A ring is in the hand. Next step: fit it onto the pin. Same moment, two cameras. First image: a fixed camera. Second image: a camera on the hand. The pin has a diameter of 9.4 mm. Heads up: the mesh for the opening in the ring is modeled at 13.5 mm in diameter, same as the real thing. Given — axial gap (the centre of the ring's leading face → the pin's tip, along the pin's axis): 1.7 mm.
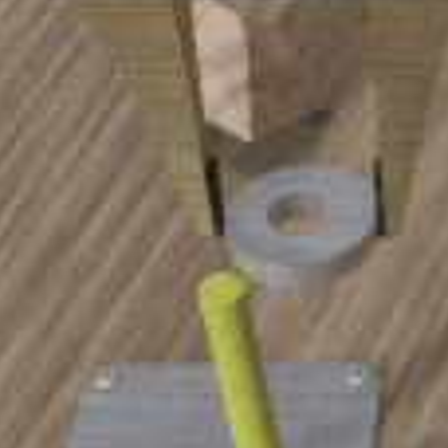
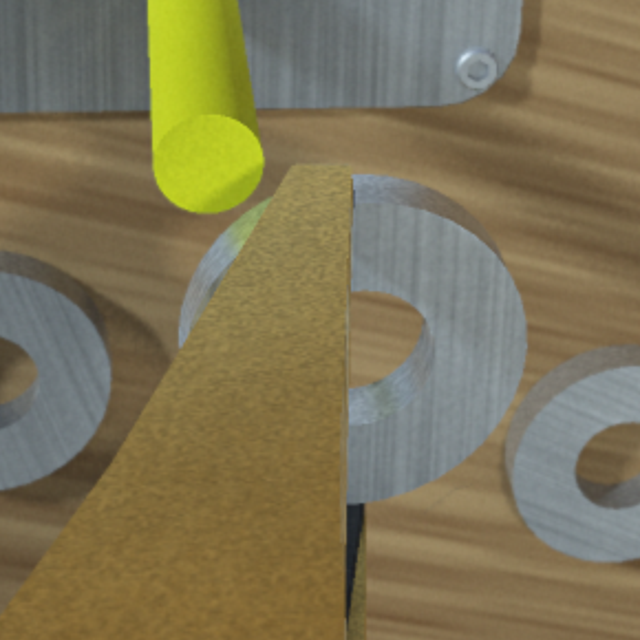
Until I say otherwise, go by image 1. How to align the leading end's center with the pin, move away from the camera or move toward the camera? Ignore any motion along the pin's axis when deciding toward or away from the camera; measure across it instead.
toward

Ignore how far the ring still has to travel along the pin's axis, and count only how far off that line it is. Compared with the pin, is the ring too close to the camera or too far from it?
Too far

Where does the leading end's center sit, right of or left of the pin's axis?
right
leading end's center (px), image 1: (304, 237)
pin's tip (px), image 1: (221, 288)
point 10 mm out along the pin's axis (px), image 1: (212, 251)
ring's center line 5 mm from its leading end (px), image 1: (301, 218)
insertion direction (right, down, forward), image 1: [0.14, 0.70, 0.70]
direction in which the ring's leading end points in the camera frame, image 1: [0.12, 0.72, 0.68]
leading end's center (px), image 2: (349, 324)
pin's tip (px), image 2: (208, 164)
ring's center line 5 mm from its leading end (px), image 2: (357, 352)
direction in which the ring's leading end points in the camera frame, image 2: [-0.26, -0.37, 0.89]
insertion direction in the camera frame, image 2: [-0.23, -0.36, 0.91]
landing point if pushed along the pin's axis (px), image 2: (347, 315)
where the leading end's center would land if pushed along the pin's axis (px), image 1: (306, 243)
